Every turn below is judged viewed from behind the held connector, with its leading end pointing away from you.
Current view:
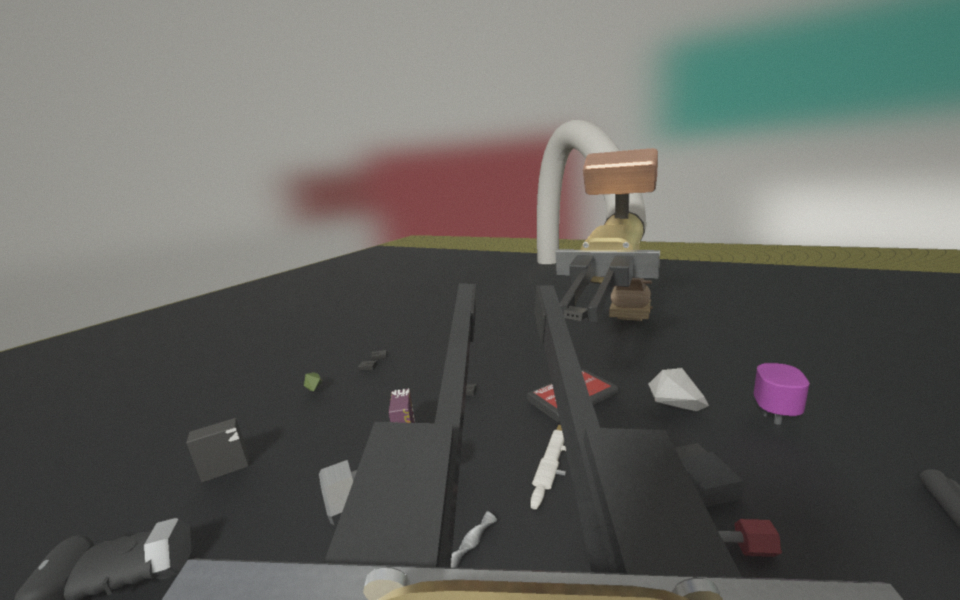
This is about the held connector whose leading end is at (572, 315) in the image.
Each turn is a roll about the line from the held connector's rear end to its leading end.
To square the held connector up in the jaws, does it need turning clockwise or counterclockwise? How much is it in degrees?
Clockwise, 6°

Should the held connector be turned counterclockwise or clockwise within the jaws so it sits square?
Clockwise
